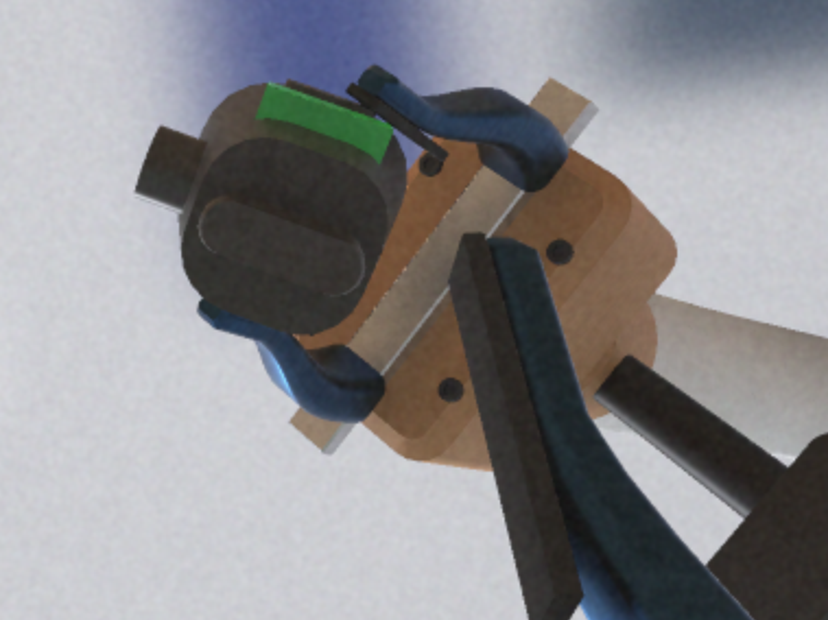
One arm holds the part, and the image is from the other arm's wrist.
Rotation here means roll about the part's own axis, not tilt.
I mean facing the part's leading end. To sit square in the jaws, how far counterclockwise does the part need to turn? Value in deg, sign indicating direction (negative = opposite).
-15

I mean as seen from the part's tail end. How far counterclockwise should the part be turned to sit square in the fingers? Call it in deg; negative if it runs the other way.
15

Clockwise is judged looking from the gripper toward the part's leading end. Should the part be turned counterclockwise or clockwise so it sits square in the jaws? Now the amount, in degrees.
15° counterclockwise
